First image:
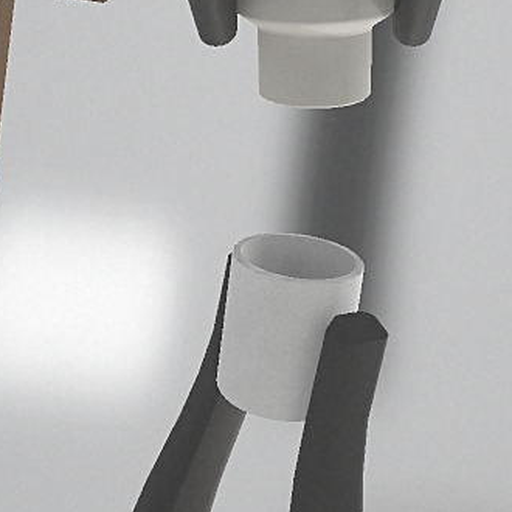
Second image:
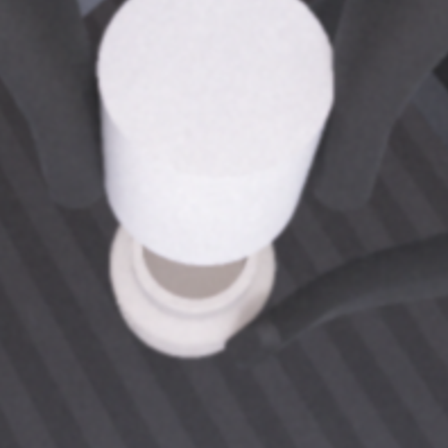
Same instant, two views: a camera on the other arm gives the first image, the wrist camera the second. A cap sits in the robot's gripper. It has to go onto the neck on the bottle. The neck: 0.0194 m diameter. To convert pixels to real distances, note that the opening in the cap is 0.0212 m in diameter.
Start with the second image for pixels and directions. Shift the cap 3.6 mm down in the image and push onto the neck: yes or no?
No. Tilt the cap's rear end 11° down in the image, pivoting on its leading end. Then make that move, and push it straight on.
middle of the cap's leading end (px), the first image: [298, 255]
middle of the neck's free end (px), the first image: [314, 92]
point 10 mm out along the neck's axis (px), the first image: [314, 147]
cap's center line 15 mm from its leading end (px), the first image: [288, 333]
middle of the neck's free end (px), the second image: [195, 246]
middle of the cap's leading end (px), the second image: [202, 173]
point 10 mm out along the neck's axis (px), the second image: [197, 234]
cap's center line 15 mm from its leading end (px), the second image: [210, 115]
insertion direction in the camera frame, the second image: [-0.03, 0.15, 0.99]
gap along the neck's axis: 30.0 mm
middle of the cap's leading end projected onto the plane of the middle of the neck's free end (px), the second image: [195, 223]
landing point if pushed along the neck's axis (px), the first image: [297, 96]
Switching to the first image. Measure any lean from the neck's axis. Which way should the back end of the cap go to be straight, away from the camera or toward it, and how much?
Away from the camera, 7 degrees.
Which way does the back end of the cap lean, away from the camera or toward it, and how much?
Toward the camera, 7 degrees.
